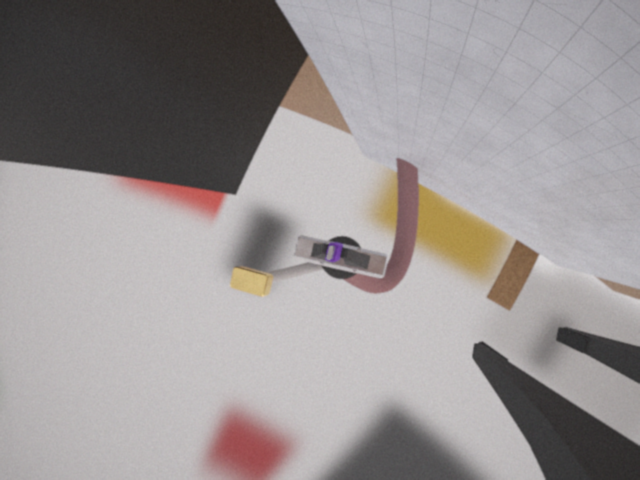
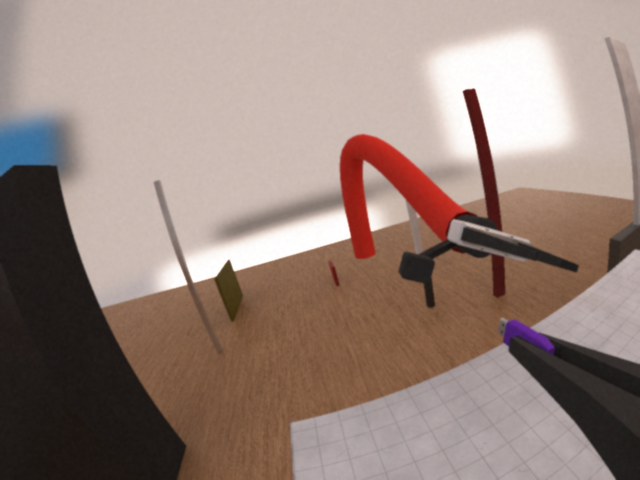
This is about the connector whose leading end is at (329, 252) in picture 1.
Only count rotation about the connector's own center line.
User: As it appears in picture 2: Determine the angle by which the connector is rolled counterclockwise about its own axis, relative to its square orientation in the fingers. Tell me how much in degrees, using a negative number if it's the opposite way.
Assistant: +2
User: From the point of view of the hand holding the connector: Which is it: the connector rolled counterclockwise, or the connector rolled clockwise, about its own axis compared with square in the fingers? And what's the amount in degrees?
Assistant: counterclockwise, 2°
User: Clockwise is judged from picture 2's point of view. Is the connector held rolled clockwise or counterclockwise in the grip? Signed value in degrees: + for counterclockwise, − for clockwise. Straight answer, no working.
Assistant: +2
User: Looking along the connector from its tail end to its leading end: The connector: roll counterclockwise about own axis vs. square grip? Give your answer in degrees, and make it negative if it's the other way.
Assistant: +2
